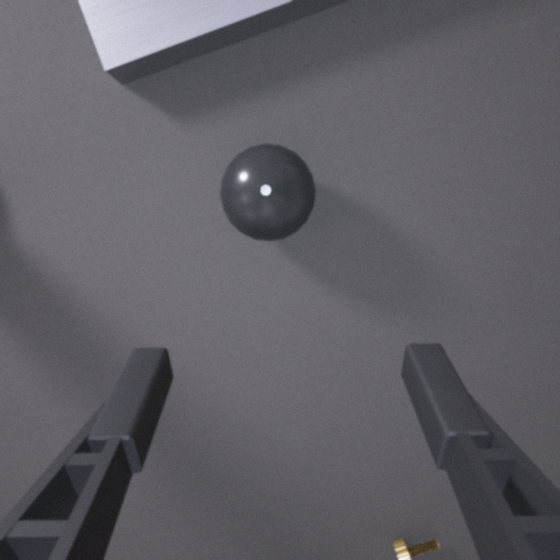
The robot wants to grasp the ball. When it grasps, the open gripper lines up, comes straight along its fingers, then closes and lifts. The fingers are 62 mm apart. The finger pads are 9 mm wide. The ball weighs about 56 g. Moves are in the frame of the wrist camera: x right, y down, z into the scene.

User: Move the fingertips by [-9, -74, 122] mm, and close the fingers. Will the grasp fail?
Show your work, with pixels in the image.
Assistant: Open fingertips: [214, 190] and [321, 188]
Their height above the table: 35 mm
Way in: clear.
The fingers overlap it by 23 mm from their tips.
Width at the pads: 54 mm
Once gripped, the pads press on it about 10° from head-on.
Weight: about 56 g
Center of mass: [267, 193]
The pads can hold that.
Answer: No
